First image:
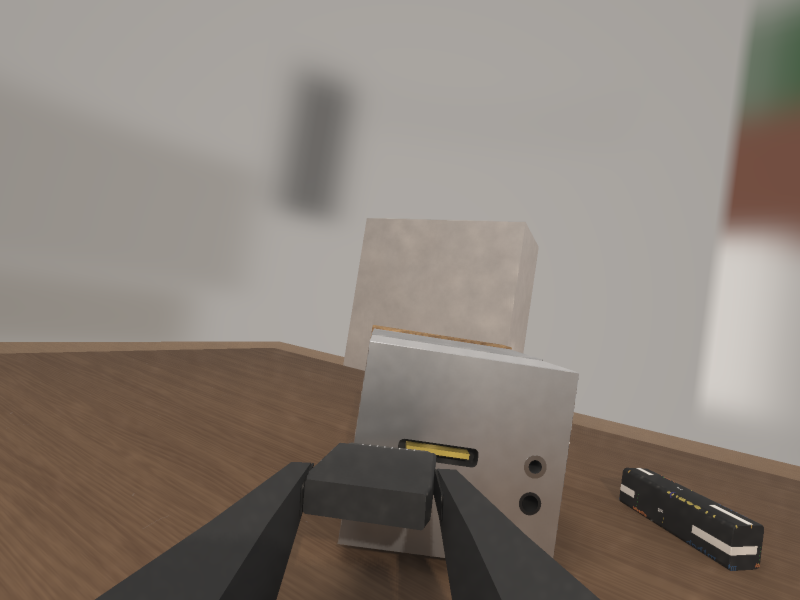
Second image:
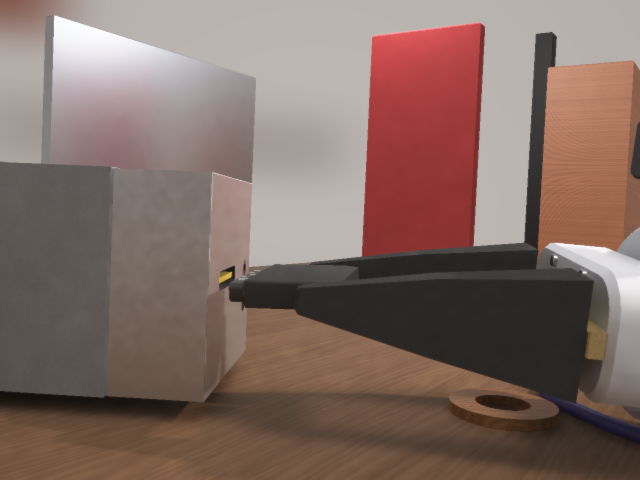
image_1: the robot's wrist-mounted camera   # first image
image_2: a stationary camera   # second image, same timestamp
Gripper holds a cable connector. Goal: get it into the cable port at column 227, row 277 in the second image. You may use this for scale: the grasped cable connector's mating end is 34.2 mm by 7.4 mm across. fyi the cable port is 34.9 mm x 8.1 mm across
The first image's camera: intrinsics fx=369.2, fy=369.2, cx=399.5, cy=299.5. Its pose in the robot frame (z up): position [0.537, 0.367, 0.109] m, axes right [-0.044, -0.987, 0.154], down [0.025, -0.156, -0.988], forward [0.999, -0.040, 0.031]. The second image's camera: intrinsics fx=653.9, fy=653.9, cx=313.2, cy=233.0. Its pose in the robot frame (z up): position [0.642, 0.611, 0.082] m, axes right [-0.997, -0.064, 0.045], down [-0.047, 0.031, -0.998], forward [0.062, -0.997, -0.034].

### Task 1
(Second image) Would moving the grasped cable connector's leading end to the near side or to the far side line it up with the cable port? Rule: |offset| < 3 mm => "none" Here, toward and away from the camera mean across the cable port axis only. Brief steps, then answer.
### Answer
The second image: leading end at [244, 284], cable port at [227, 277]
The first image: leading end at [388, 456], cable port at [438, 453]
Let g be the gap along the axis, d the offset away from the second image's camera, and s the offset downward in the second image
s ≈ 2.3 mm
In the second image it looks 6.9 mm out along the axis: 0.98 g + 0.19 d = 6.9
In the first image it looks -18.8 mm across the axis (right is positive): 0.81 d - 0.59 s = -18.8
Solving: g = 11.2 mm, d = -21.5 mm
=> Far side

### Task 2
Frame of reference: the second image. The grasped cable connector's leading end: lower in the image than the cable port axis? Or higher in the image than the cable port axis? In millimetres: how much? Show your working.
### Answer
Leading end at [244, 284], cable port at [227, 277]
Gap along the axis ≈ 11.2 mm
Pushed straight in, it lands at [216, 282]
Its miss has a component of 5.6 px toward the bottom of the picture
Scale that way ≈ 2.43 px/mm
Offset = 5.6 / 2.43 = 2.3 mm
=> Lower, 2.3 mm

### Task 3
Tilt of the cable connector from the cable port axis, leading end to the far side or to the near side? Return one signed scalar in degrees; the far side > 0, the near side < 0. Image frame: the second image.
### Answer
11

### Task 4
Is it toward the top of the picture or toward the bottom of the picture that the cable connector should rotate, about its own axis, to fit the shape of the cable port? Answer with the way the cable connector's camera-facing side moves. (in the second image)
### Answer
Up
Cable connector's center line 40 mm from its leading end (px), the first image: [364, 500]
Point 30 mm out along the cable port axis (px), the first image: [450, 486]
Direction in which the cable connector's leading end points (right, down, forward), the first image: [0.14, 0.10, 0.99]
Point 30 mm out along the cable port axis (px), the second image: [297, 281]
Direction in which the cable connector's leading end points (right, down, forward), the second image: [-0.97, -0.01, 0.25]
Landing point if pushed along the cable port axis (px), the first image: [388, 445]
